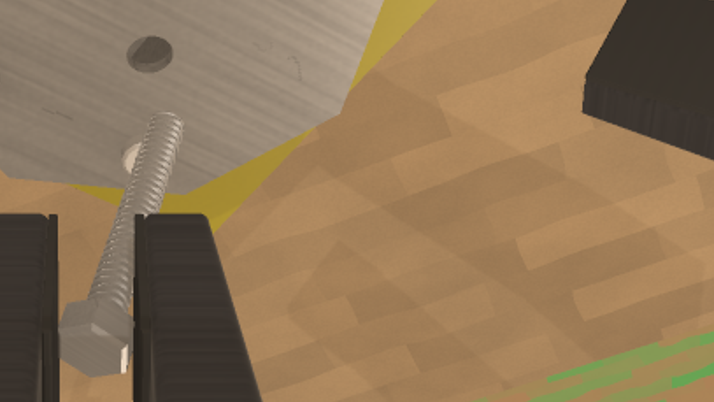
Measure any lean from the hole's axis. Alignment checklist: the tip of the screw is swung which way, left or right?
right

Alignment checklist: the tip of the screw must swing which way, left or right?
left

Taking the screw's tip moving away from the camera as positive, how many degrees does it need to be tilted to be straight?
-3°

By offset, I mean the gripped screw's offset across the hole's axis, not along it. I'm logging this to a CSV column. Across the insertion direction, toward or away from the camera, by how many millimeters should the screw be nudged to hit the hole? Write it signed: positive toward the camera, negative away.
4.0

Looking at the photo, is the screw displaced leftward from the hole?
No

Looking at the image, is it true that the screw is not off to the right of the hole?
No

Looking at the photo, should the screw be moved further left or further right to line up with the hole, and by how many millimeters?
Further left, 0.8 mm
